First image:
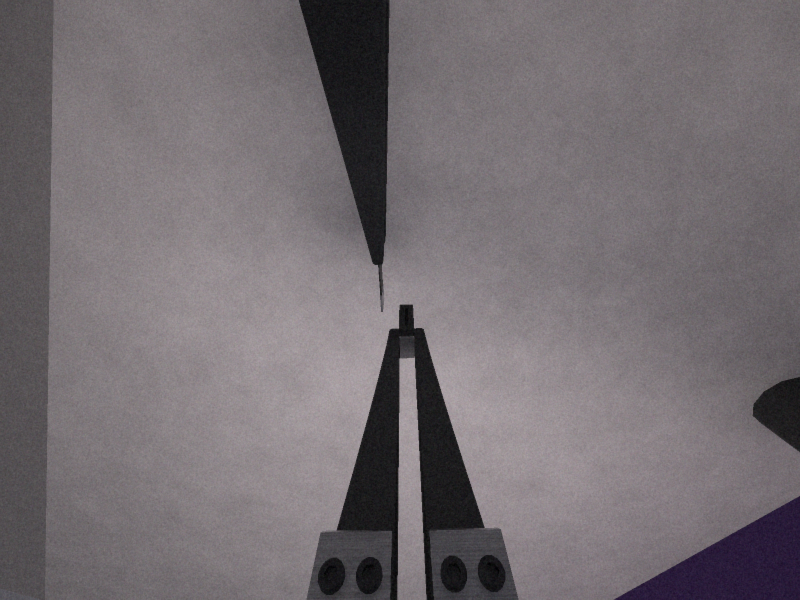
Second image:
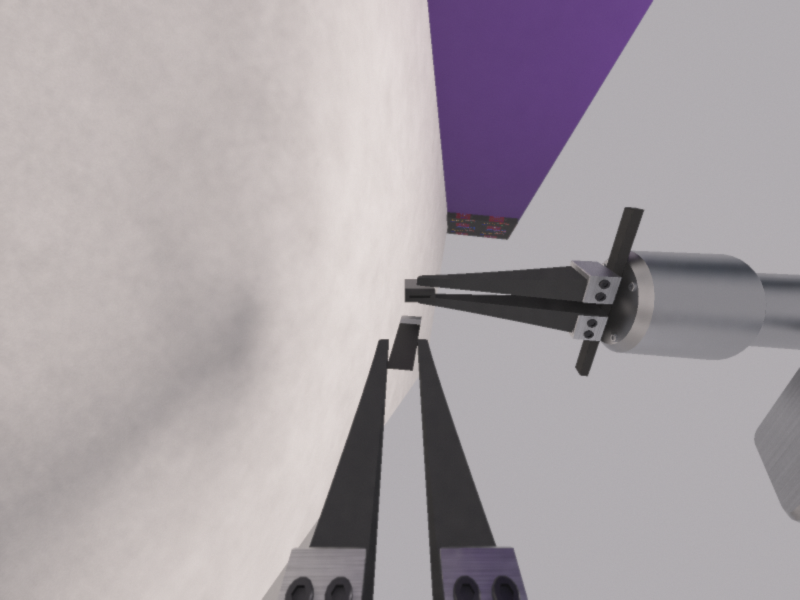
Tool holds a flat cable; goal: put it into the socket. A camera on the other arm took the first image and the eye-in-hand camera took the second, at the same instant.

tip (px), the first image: [382, 305]
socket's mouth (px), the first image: [406, 316]
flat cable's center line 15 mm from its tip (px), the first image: [381, 281]
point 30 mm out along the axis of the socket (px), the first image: [405, 269]
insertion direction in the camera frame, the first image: [0.02, 0.80, 0.61]
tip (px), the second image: [411, 316]
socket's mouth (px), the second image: [420, 296]
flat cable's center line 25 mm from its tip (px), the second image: [407, 336]
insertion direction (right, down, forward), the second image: [-0.01, -0.42, 0.91]
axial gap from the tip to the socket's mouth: 3.5 mm
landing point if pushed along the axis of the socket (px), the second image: [411, 314]
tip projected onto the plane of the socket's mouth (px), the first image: [383, 310]

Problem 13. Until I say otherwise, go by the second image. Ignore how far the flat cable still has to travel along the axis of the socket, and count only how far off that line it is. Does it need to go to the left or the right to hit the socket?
right

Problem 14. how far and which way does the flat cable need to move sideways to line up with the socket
6.7 mm right

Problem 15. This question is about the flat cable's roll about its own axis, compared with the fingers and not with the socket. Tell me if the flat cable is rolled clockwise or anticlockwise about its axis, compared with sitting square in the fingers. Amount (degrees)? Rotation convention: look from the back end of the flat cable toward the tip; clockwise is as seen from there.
0 degrees

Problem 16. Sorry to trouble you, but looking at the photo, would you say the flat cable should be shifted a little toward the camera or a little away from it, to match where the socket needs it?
toward

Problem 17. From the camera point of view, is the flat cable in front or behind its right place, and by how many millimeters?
Behind, 12.3 mm

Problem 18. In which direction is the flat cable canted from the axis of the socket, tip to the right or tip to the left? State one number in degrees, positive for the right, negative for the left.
8

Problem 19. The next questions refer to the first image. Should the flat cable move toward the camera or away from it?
toward

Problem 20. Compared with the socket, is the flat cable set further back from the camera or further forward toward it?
Further back

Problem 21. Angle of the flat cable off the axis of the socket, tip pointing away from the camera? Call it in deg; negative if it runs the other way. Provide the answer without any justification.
-8

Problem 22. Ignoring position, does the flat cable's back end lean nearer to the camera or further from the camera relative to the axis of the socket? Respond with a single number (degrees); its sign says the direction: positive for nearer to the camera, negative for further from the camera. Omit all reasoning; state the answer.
-8
